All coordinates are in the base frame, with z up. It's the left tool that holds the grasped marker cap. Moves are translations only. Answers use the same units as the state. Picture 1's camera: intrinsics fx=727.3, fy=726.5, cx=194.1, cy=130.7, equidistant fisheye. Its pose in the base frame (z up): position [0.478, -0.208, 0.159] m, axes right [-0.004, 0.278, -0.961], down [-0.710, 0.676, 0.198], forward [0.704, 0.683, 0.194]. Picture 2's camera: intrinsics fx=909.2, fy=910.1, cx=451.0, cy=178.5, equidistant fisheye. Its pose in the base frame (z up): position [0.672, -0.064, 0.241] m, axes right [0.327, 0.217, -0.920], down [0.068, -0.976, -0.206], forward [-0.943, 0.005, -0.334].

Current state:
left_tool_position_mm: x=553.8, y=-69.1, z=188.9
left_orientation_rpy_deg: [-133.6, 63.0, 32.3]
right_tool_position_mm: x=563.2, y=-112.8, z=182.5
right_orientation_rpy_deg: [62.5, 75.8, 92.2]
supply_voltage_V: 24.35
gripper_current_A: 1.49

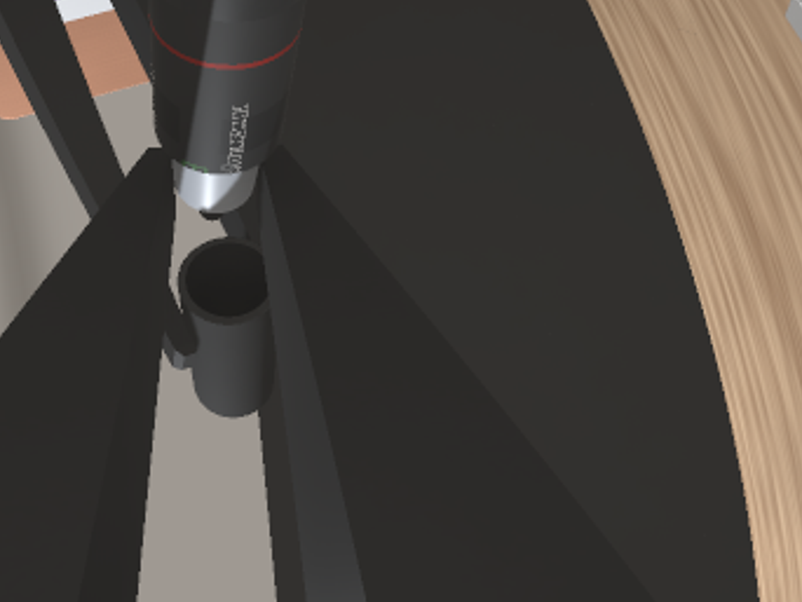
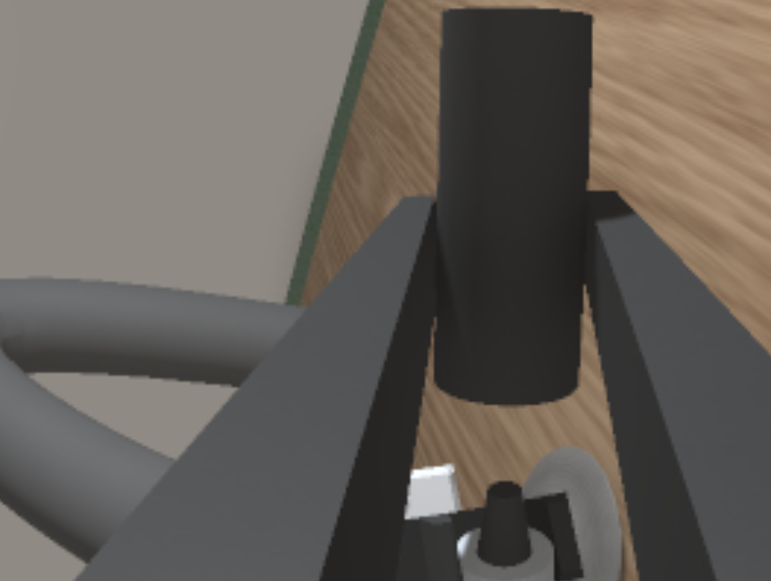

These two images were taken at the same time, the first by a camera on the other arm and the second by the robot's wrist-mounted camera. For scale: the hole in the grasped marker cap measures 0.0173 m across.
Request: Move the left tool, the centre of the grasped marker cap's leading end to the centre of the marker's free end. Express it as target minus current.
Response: x=6.9, y=-13.7, z=-0.3
